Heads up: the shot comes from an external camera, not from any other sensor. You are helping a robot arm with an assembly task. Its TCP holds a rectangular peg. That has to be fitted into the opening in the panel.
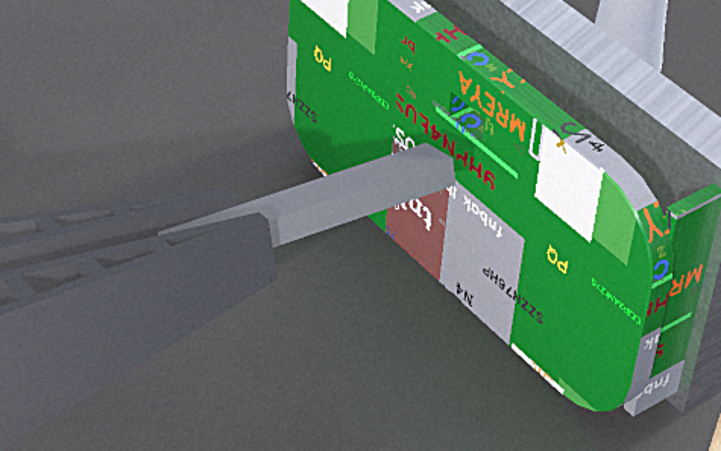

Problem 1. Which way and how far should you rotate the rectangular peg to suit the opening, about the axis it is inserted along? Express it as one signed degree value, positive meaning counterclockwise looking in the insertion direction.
-20°

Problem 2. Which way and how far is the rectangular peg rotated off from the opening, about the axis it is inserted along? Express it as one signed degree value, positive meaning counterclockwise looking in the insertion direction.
+20°

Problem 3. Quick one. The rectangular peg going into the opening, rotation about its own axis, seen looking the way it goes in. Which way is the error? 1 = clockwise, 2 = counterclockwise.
2

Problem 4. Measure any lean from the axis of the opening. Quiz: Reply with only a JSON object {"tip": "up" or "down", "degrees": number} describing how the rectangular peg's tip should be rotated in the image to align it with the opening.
{"tip": "up", "degrees": 6}

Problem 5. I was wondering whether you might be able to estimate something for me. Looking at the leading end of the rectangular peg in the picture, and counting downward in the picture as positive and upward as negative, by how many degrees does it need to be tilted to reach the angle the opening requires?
-6°

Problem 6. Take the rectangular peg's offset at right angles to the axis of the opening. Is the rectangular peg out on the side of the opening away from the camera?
No

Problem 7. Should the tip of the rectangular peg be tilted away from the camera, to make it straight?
Yes

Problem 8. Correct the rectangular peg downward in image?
No
